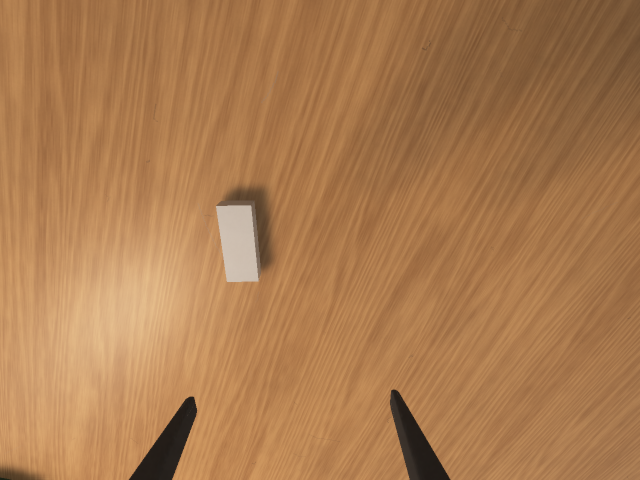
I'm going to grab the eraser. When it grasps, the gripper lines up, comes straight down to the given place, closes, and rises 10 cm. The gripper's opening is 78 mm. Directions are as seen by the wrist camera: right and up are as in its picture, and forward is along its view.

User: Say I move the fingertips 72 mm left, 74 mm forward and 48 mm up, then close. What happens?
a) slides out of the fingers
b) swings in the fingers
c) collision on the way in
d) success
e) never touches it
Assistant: c

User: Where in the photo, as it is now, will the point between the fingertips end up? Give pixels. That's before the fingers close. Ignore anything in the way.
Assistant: (191, 265)

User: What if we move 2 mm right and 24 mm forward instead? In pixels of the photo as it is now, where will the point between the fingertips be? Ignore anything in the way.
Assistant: (301, 373)

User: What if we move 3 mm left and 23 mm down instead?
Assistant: (287, 458)

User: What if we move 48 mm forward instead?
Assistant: (301, 354)

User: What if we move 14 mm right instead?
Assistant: (329, 400)

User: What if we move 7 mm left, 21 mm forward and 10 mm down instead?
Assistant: (282, 397)

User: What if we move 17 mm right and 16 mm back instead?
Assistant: (338, 424)

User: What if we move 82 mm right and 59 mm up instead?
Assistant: (498, 254)

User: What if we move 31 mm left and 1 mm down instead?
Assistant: (215, 402)
